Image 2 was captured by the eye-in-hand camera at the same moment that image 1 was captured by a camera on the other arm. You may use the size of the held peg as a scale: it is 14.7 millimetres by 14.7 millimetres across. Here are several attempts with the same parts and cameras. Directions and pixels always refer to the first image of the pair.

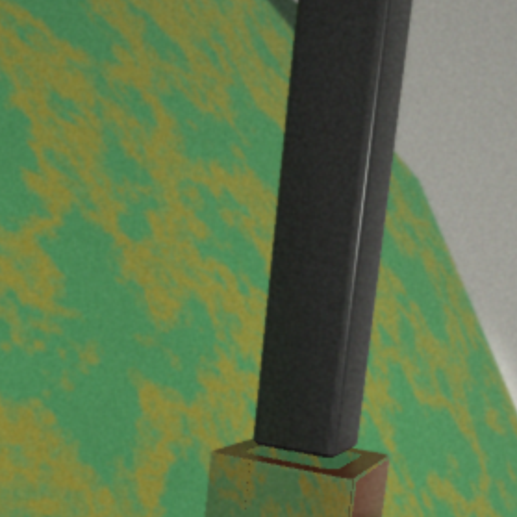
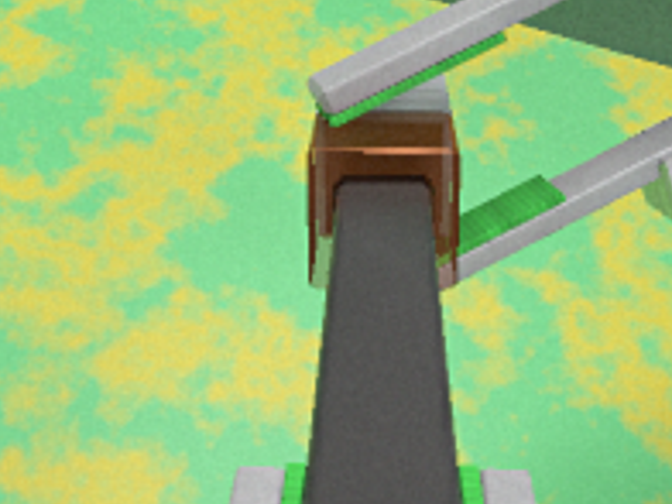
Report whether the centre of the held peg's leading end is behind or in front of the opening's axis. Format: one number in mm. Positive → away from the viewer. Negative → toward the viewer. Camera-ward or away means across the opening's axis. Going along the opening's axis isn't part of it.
0.0
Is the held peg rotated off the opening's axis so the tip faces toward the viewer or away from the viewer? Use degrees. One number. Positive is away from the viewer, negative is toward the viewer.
0
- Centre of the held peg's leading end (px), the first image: [306, 445]
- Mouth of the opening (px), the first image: [305, 453]
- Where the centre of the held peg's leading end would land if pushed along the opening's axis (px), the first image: [305, 453]

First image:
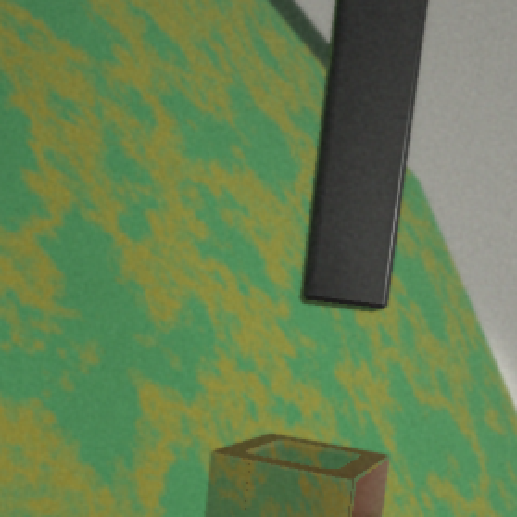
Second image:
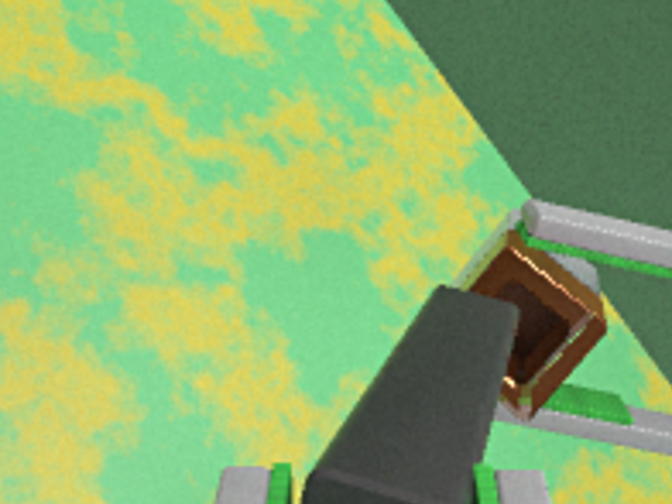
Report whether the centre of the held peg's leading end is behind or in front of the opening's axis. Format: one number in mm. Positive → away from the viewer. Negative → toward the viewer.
8.9
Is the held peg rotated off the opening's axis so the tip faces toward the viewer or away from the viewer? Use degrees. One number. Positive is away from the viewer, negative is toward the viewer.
-2
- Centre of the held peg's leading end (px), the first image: [341, 306]
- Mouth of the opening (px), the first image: [305, 453]
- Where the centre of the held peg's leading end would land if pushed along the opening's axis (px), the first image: [324, 445]

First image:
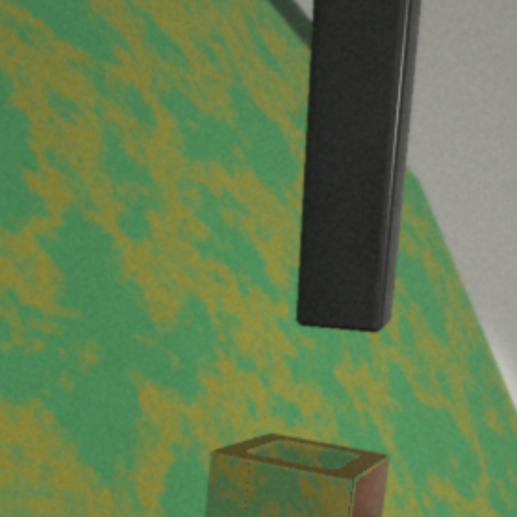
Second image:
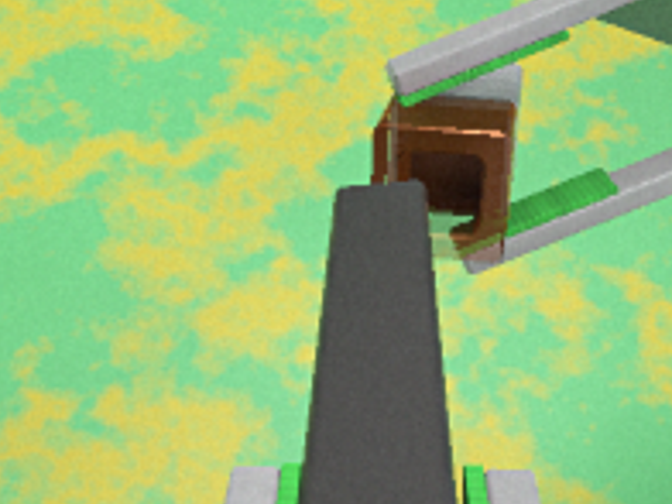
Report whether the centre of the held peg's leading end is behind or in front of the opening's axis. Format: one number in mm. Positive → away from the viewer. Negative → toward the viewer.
5.7
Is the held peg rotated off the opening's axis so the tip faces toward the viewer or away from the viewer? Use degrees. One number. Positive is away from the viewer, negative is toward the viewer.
8
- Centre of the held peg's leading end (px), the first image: [344, 324]
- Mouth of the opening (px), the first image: [305, 453]
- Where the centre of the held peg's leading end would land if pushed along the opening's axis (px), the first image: [330, 449]

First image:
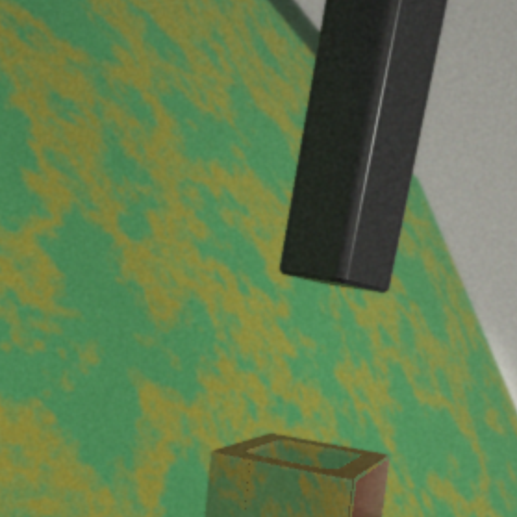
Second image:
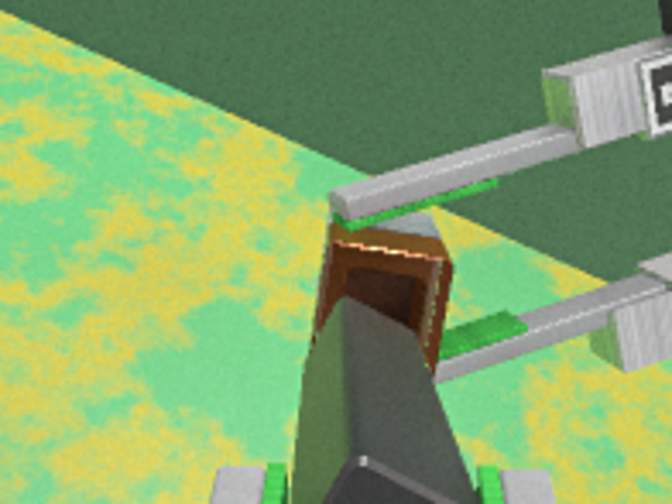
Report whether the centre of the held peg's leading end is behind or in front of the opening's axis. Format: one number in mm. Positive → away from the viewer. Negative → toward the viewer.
4.1
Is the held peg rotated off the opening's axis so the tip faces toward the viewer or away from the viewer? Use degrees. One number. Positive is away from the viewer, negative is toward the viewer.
1
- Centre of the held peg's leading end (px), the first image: [333, 283]
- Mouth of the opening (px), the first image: [305, 453]
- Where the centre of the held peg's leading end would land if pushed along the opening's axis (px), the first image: [314, 449]

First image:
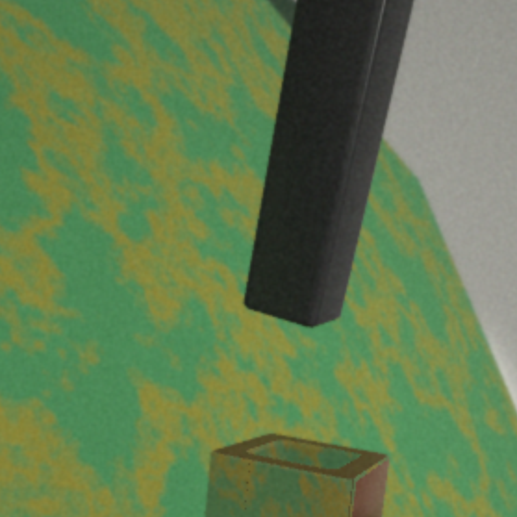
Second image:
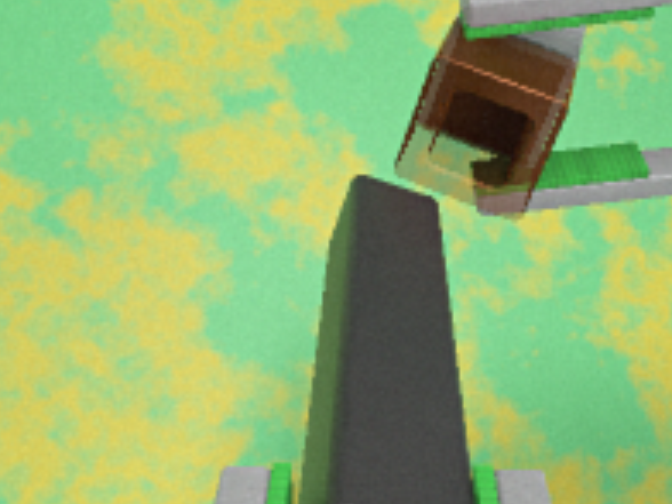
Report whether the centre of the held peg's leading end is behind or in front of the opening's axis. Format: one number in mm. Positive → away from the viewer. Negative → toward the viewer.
12.0
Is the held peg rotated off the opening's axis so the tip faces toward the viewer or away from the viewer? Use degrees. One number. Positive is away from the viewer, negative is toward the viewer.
13
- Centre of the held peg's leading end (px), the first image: [292, 313]
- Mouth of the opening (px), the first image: [305, 453]
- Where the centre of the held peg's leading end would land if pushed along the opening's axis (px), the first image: [279, 437]
